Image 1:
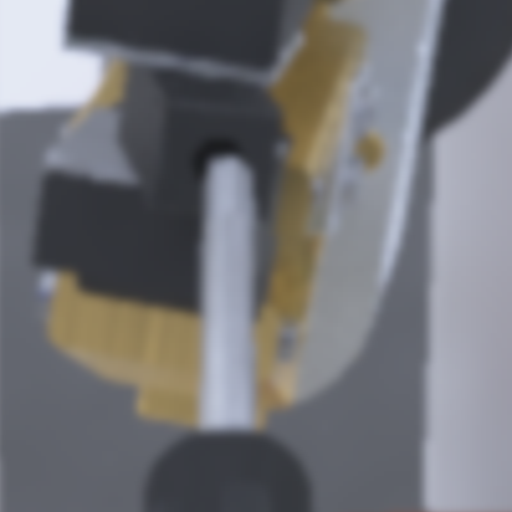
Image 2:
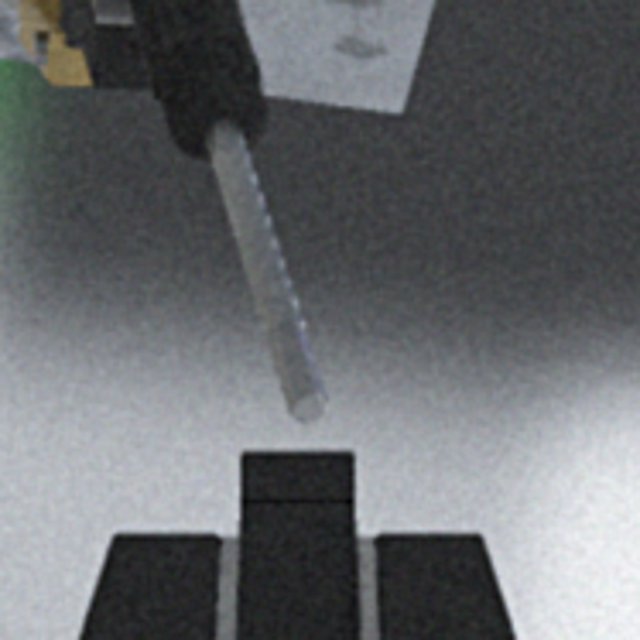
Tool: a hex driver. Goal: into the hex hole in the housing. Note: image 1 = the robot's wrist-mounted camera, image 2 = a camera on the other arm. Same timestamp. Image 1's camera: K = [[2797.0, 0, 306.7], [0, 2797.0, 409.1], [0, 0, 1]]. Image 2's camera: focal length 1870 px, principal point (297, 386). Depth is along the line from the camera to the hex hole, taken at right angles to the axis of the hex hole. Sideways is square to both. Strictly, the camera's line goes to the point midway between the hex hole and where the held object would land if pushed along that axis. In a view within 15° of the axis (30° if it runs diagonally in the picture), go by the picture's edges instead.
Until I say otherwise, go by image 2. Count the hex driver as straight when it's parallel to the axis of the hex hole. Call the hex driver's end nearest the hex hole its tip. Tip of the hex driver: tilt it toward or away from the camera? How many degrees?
Away, 7°

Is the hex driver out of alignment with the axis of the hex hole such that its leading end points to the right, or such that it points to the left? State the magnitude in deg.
Right, 11°

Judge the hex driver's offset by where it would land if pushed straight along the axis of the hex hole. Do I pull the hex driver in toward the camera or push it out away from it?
Pull it in toward the camera, 0.8 mm.

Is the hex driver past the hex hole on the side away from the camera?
Yes
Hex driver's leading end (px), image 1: (228, 177)
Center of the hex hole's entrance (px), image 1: (218, 162)
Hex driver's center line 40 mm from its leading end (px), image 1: (228, 438)
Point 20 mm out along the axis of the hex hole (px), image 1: (258, 230)
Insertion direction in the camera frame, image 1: [-0.18, -0.34, 0.92]
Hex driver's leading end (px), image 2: (310, 410)
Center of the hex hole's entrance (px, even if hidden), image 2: (297, 485)
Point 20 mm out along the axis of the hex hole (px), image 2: (297, 313)
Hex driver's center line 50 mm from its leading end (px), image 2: (214, 107)
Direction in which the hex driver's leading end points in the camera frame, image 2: [0.20, 0.64, -0.74]
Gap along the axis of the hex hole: 9.0 mm
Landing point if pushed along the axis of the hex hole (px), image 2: (310, 491)
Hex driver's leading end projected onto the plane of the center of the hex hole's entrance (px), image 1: (211, 148)

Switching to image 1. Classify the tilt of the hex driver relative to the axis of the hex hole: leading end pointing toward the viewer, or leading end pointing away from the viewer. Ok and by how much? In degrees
Toward, 5°

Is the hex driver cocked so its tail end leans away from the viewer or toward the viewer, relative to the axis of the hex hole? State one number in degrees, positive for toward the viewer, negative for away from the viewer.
-5
